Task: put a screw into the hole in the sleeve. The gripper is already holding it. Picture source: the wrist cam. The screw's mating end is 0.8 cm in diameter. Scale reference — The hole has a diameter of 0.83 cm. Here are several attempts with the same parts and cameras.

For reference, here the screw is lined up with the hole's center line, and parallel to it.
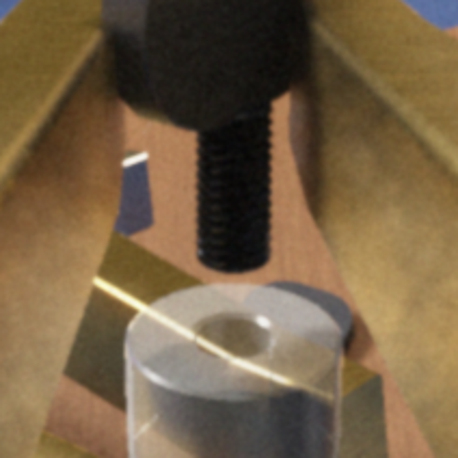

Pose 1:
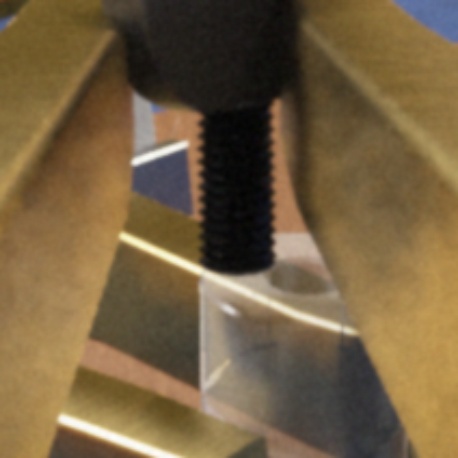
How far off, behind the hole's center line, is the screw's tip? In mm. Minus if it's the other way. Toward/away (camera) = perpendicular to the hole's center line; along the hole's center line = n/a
-7.8

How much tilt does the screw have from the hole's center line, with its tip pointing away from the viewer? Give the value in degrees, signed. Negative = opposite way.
-8.3

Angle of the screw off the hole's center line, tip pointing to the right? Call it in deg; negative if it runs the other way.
+1.0

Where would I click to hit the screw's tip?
(237, 265)

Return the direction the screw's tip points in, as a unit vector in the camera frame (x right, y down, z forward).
[0.02, 1.00, 0.10]
